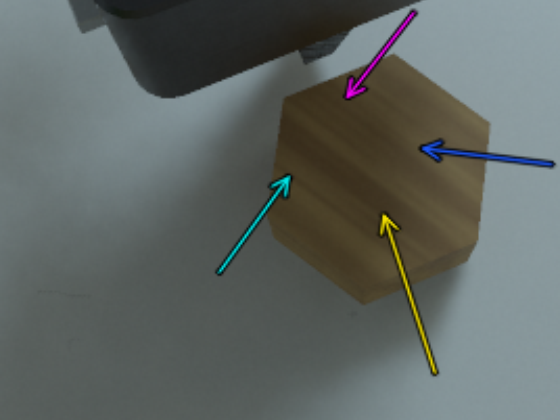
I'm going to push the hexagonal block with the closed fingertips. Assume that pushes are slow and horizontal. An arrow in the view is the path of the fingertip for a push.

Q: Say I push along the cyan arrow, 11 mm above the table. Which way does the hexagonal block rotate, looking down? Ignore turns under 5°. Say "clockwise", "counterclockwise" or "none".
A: clockwise

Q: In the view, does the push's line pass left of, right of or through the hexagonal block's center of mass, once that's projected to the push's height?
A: Left of it

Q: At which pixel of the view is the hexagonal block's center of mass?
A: (378, 182)

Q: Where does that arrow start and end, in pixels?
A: From (219, 272) to (288, 177)
